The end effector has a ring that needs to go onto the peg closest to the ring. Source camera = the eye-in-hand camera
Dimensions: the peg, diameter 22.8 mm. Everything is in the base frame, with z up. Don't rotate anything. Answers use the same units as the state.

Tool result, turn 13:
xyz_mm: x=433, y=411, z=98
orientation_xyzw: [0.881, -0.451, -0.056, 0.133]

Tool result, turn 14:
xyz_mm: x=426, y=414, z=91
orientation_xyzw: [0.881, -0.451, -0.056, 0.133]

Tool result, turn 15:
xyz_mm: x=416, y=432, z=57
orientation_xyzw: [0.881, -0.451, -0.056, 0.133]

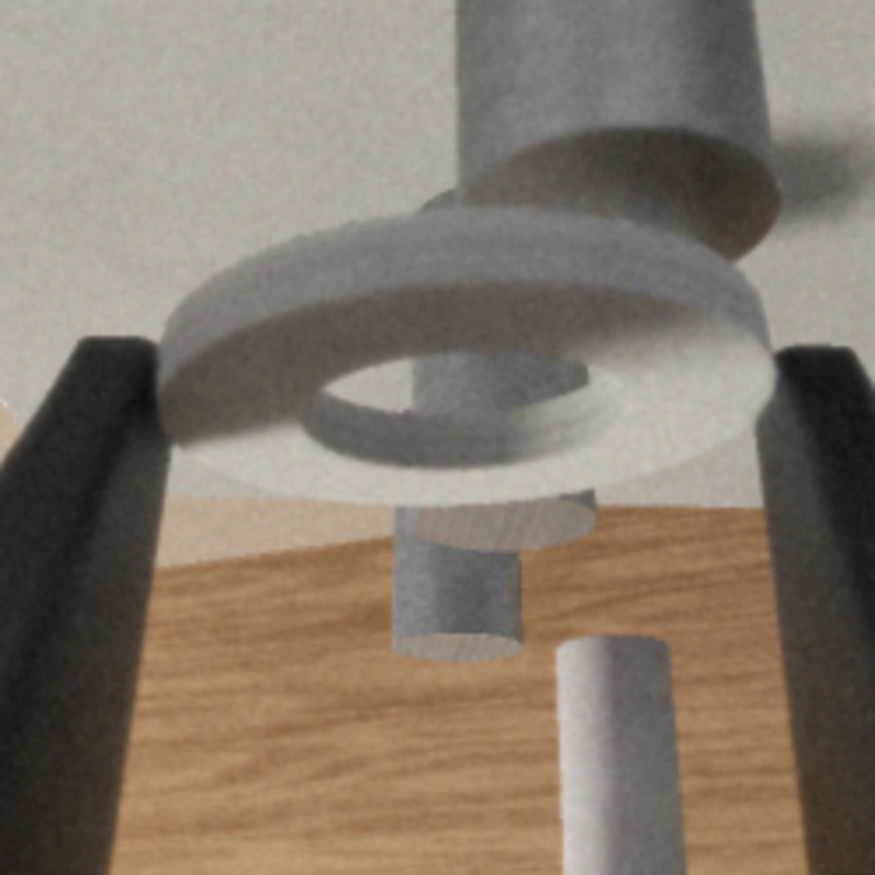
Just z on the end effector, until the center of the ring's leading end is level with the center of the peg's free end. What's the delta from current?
x=0, y=0, z=-7
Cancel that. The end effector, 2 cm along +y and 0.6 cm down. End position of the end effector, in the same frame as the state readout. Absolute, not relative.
x=416, y=452, z=51
